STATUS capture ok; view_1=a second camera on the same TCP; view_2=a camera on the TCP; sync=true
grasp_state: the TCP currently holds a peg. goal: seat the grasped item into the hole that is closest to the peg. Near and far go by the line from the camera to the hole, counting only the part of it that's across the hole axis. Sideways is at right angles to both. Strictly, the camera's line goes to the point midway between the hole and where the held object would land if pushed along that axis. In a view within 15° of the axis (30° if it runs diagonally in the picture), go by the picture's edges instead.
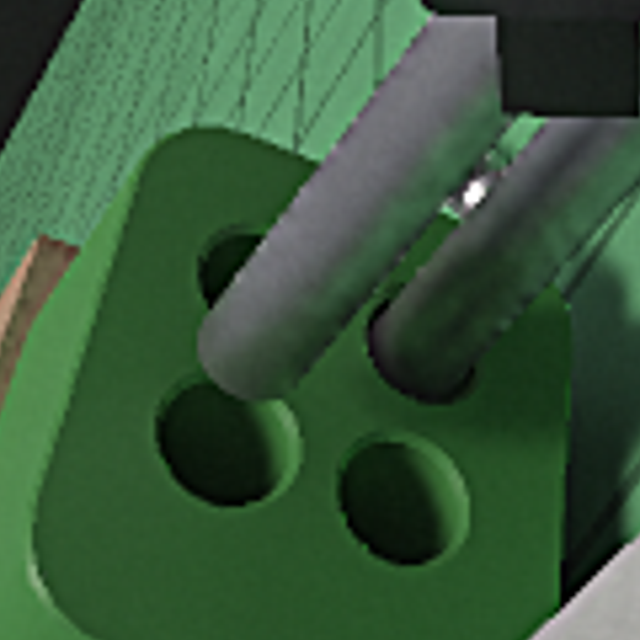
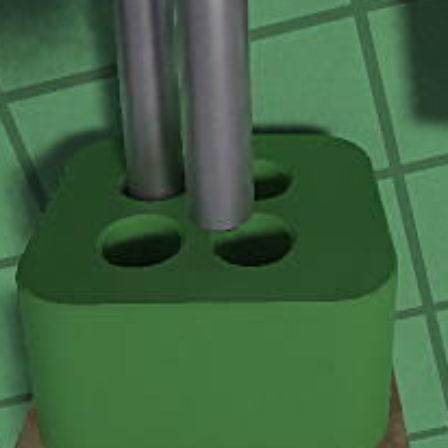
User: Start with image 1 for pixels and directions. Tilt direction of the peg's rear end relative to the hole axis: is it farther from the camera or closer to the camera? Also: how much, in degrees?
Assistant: farther, 1°

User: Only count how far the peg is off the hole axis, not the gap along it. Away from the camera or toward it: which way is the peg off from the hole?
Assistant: away
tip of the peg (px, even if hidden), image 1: (245, 359)
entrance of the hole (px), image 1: (229, 437)
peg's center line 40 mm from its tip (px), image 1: (473, 69)
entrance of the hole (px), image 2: (252, 238)
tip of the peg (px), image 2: (221, 217)
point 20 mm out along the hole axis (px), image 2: (250, 116)
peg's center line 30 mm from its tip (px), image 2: (211, 20)
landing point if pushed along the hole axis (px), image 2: (222, 244)
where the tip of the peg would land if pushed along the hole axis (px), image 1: (223, 387)
